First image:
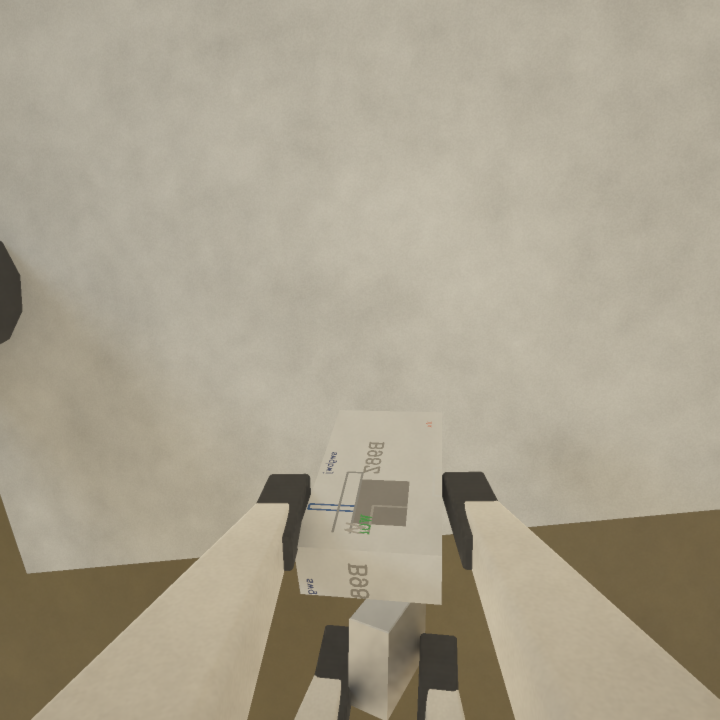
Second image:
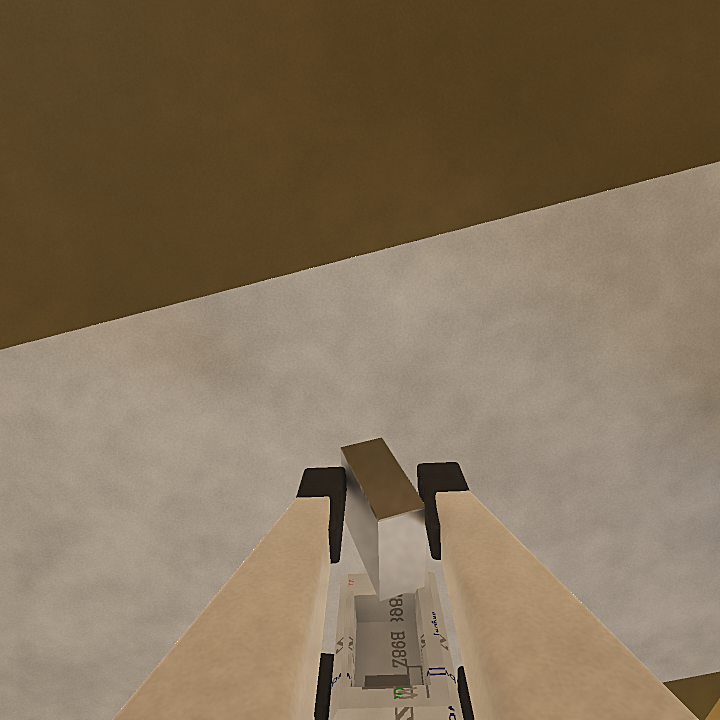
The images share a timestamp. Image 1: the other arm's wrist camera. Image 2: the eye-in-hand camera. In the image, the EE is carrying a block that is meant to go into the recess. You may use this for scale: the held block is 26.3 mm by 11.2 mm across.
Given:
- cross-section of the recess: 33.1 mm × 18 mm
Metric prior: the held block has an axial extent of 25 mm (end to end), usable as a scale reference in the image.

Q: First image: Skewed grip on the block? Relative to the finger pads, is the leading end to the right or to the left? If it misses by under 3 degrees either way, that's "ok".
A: ok
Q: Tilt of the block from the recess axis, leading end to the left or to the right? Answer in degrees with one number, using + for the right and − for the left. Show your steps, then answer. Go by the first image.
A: Leading end at (390, 597)
20 mm back along its center line: (389, 662)
If it were straight, that would be at (392, 645)
The difference has a component of 4.3 px to the left
At about 3.51 px/mm, that's 4.3 / 3.51 = 1.2 mm
Its tail end leans asin(1.2 / 20) = 3° that way, so its leading end points to the right
Final answer: 3
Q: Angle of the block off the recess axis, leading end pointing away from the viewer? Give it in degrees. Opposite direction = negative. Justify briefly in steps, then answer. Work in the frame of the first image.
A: Leading end at (390, 597)
20 mm back along its center line: (389, 662)
If it were straight, that would be at (392, 645)
The difference has a component of 18.2 px toward the viewer
At about 3.31 px/mm, that's 18.2 / 3.31 = 5.5 mm
Its tail end leans asin(5.5 / 20) = 16° that way, so its leading end points away from the viewer
Final answer: 16
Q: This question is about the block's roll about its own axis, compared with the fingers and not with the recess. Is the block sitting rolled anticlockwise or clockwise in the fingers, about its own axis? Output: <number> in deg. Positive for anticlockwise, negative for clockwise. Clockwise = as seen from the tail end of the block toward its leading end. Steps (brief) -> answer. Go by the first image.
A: Across its leading end, its midline runs from (371, 591) to (409, 603)
Square in the fingers, that would run from (369, 595) to (410, 599)
So it's rolled about 19° anticlockwise
Final answer: 19
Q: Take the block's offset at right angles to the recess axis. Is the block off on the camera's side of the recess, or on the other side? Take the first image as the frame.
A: the camera's side
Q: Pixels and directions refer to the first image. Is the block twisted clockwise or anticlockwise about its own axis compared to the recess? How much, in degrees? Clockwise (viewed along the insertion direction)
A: 20 degrees anticlockwise
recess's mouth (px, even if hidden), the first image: (387, 521)
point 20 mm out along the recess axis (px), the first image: (389, 578)
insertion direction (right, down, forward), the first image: [-0.06, -0.90, -0.43]
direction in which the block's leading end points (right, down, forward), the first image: [0.01, -0.99, -0.16]
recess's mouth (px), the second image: (386, 631)
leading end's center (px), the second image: (381, 551)
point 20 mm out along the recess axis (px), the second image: (383, 565)
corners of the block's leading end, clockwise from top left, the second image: (344, 521), (383, 510), (424, 587), (379, 602)
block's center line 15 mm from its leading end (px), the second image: (381, 508)
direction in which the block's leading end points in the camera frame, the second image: [0.03, 0.88, 0.48]
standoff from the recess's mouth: 25.0 mm
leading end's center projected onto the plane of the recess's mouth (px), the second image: (386, 637)
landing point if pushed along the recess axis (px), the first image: (386, 527)
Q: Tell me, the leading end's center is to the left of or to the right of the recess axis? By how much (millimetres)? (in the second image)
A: 0.2 mm left
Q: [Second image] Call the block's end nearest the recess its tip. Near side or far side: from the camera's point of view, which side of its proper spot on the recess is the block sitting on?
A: Near side
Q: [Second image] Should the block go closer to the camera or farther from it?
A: Farther
